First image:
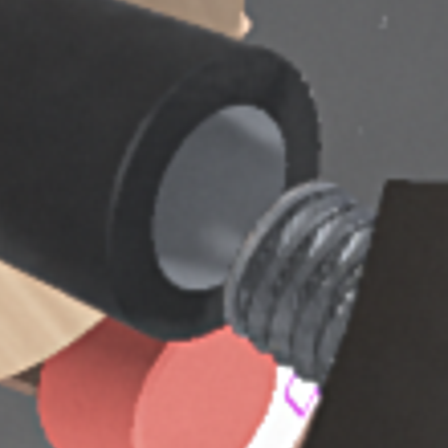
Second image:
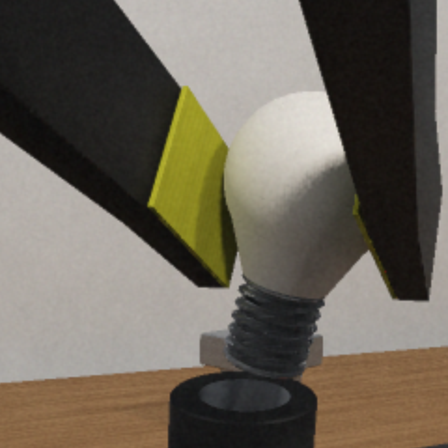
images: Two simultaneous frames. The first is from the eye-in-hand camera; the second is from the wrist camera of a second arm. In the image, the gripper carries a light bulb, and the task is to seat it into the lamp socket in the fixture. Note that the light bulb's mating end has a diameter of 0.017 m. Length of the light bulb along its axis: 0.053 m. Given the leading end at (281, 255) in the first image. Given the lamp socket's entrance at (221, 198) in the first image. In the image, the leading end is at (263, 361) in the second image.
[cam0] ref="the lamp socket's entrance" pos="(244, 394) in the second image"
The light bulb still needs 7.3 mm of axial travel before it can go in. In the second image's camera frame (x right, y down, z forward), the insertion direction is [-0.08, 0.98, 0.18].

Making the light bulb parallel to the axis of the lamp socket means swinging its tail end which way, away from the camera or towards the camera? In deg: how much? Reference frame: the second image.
4° away

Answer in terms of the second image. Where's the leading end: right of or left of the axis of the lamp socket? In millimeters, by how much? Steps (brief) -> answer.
Leading end at (263, 361), lamp socket at (244, 394)
Gap along the axis ≈ 7.3 mm
Pushed straight in, it lands at (261, 397)
Its miss has a component of 16.5 px right
Scale that way ≈ 5.08 px/mm
Offset = 16.5 / 5.08 = 3.2 mm
=> 3.2 mm right

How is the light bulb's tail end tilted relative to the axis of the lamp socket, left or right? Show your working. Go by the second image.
Leading end at (263, 361)
30 mm back along its center line: (303, 217)
If it were straight, that would be at (272, 210)
The difference has a component of 31.0 px right
At about 5.31 px/mm, that's 31.0 / 5.31 = 5.8 mm
Its tail end leans asin(5.8 / 30) = 11° that way, so its leading end points left
=> right

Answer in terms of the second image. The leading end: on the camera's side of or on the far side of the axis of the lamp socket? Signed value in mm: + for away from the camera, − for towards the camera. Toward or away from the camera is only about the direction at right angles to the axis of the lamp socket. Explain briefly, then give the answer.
The second image: leading end at (263, 361), lamp socket at (244, 394)
The first image: leading end at (281, 255), lamp socket at (221, 198)
Let g be the gap along the axis, d the offset away from the second image's camera, and s the offset to the right in the second image
s ≈ 3.2 mm
In the second image it looks 6.4 mm out along the axis: 0.94 g + 0.35 d = 6.4
In the first image it looks 2.7 mm across the axis (down is positive): -0.84 d + 0.54 s = 2.7
Solving: g = 7.2 mm, d = -1.2 mm
=> -1.2
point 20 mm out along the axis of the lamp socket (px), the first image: (390, 270)
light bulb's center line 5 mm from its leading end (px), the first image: (322, 283)
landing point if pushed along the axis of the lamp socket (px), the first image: (223, 230)

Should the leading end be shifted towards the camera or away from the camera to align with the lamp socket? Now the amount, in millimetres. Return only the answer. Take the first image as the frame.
2.2 mm towards

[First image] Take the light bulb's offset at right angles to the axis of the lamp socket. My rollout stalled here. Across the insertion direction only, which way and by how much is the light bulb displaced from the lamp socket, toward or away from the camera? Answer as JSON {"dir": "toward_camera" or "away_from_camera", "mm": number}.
{"dir": "away_from_camera", "mm": 2.2}

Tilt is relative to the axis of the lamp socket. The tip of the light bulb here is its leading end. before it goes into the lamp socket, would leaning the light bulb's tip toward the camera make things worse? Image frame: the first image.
yes
